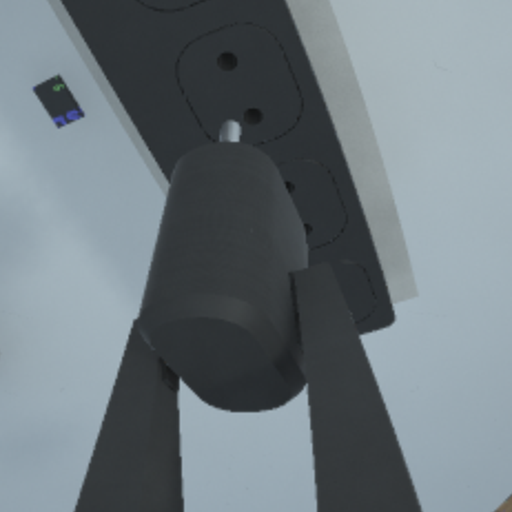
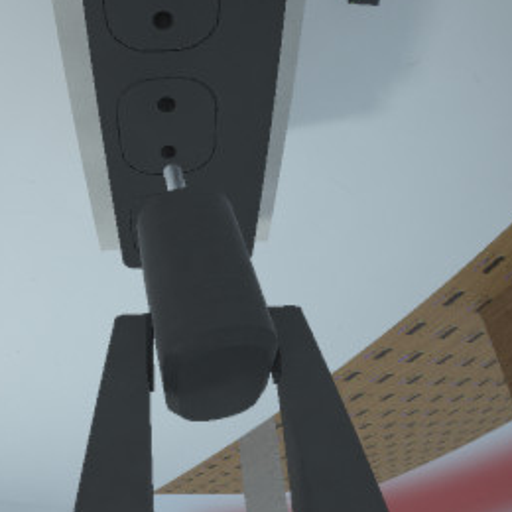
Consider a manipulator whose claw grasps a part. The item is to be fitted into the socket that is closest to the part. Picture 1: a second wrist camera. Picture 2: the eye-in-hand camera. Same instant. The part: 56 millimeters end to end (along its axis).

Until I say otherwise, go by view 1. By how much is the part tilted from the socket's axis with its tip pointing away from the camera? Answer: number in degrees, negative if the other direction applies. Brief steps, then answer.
If it were straight, the part would be seen about 34° from end-on
It's seen about 39° from end-on
Its back end leans 39 - 34 = 5° further from the camera, so its tip points nearer to the camera
=> -5
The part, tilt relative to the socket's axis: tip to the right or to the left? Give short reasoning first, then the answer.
Tip at x=246, y=158
50 mm back along its center line: x=228, y=340
If it were straight, that would be at x=254, y=325
The difference has a component of 26.8 px to the left
At about 5.88 px/mm, that's 26.8 / 5.88 = 4.6 mm
Its back end leans asin(4.6 / 50) = 5° that way, so its tip points to the right
=> right
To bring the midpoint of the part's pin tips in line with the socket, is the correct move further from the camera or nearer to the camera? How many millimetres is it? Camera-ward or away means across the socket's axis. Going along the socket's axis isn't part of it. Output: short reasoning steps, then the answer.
View 1: tip at x=246, y=158, socket at x=240, y=89
View 2: tip at x=173, y=197, socket at x=167, y=129
Let g be the gap along the axis, d the offset away from view 1's camera, and s the offset to the right in view 1
s ≈ 0.6 mm
In view 1 it looks 16.1 mm out along the axis: 0.45 g + 0.89 d = 16.1
In view 2 it looks 18.1 mm out along the axis: 0.6 g - 0.74 d - 0.29 s = 18.1
Solving: g = 32.5 mm, d = 1.7 mm
=> nearer, 1.7 mm
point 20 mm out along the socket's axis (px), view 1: x=242, y=125
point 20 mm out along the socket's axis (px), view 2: x=170, y=171
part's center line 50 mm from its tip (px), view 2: x=214, y=361
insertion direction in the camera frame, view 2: [-0.06, -0.78, 0.62]
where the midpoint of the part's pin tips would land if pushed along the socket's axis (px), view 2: x=167, y=124
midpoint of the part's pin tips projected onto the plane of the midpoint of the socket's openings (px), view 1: x=243, y=94
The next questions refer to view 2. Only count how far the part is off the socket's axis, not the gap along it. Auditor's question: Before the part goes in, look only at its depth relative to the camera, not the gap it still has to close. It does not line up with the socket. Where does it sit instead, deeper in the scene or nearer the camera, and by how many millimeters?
Nearer the camera, 1.8 mm
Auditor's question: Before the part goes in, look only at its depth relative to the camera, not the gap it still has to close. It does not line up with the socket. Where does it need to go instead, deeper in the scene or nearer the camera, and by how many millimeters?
Deeper in the scene, 1.8 mm
